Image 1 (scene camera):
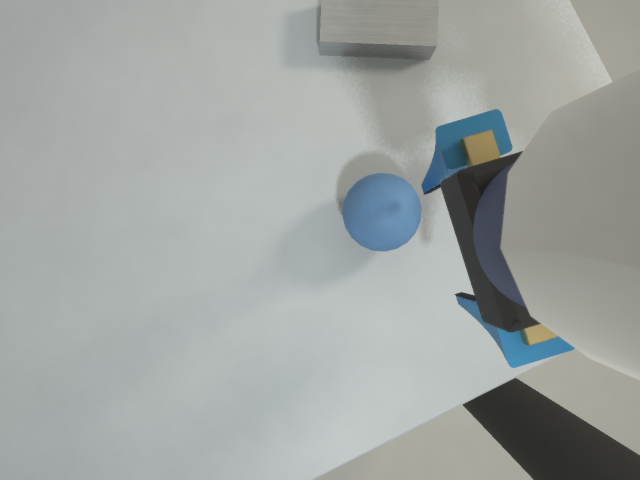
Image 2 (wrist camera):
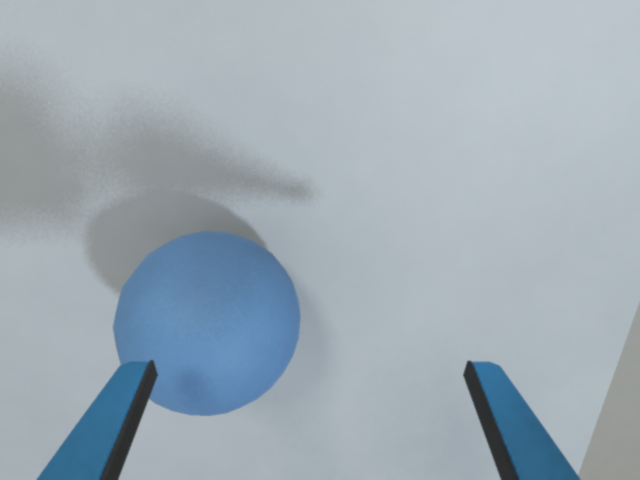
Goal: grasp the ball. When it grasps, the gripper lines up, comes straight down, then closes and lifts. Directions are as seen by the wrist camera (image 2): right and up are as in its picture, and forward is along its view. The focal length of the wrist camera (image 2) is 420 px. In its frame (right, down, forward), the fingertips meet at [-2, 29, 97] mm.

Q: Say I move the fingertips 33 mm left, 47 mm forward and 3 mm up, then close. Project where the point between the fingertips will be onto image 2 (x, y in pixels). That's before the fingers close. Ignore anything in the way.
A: [217, 315]

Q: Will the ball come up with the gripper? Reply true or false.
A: true
